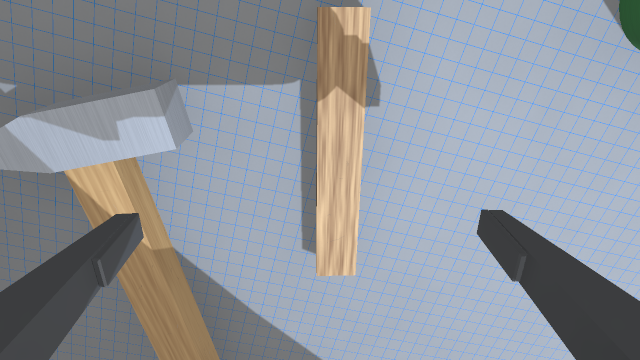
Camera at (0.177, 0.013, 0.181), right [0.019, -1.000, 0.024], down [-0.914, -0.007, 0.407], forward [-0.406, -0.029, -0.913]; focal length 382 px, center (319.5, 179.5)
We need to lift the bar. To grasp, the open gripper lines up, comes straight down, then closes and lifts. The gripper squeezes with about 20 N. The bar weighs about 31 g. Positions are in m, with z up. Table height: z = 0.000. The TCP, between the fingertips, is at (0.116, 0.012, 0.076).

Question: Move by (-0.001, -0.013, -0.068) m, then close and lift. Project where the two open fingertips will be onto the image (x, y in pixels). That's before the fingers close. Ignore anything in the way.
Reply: (227, 154) and (447, 152)

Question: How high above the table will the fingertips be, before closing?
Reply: 0.008 m

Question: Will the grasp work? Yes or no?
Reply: Yes

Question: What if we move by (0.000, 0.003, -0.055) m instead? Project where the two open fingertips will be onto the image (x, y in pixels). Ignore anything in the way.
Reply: (185, 161) and (423, 159)

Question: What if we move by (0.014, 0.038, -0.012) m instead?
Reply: (31, 167) and (357, 165)
